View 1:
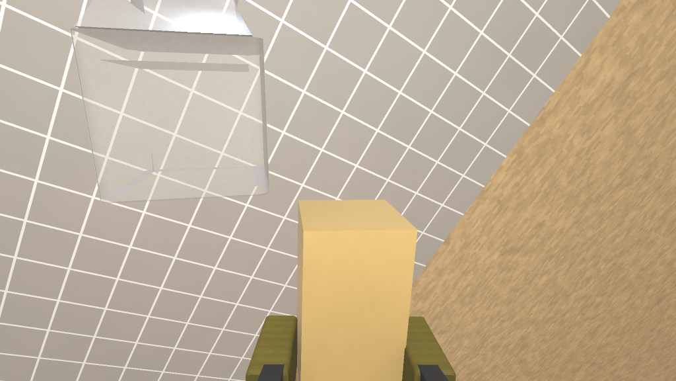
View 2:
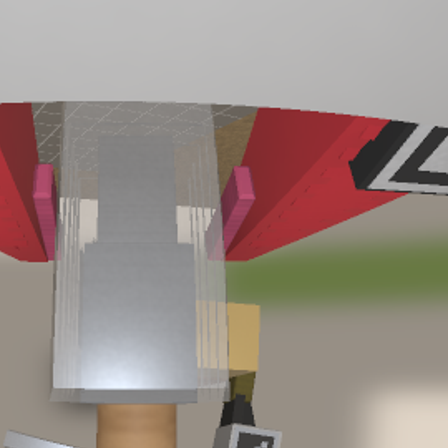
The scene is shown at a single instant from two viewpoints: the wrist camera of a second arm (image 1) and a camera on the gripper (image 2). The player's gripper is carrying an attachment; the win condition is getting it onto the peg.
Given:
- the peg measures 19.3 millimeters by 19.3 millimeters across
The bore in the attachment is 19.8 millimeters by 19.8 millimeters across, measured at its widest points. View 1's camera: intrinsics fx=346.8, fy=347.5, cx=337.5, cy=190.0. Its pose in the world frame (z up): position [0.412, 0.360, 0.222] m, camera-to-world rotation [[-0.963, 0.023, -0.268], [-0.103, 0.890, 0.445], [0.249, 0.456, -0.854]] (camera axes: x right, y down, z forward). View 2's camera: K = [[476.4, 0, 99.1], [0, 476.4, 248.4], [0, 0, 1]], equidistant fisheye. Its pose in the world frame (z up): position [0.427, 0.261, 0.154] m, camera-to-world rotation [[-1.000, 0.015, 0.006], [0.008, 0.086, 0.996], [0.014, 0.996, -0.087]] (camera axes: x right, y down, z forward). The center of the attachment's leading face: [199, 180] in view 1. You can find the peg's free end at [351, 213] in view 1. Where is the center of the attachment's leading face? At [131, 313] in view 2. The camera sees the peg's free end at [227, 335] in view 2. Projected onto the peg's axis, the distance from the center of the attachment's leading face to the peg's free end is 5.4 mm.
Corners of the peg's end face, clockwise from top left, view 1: [298, 199], [385, 199], [417, 229], [303, 231]
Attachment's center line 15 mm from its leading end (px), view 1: [191, 95]
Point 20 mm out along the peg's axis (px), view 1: [356, 105]
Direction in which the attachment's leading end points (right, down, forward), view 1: [-0.01, 0.96, 0.27]
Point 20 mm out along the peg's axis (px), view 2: [247, 323]
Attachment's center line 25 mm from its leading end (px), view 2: [133, 295]
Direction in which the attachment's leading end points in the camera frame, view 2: [0.05, 0.29, 0.96]
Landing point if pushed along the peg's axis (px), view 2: [130, 316]
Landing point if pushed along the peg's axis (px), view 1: [200, 209]
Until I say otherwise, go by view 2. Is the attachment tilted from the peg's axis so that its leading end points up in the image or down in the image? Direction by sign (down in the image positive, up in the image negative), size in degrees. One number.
-2
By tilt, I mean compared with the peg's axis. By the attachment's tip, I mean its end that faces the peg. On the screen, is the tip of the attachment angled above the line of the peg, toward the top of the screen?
Yes
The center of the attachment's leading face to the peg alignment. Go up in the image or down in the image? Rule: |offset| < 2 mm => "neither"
Down
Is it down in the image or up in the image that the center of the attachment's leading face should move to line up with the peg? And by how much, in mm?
5.9 mm down
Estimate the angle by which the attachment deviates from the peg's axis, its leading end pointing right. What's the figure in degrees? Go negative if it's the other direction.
+2
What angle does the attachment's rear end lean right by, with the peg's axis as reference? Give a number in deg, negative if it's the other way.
-2
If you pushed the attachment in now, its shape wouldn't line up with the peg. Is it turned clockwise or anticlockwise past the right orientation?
It's turned anticlockwise past it.
